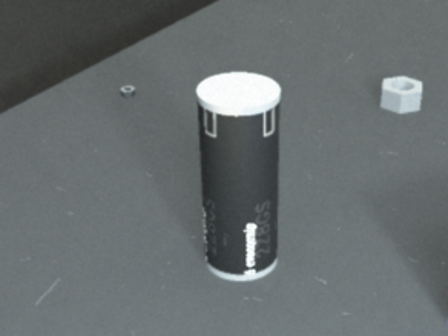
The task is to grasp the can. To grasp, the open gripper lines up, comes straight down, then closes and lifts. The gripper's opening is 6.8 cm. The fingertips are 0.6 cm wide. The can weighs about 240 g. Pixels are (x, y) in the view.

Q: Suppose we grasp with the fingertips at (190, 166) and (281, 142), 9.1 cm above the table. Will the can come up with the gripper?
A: Yes.
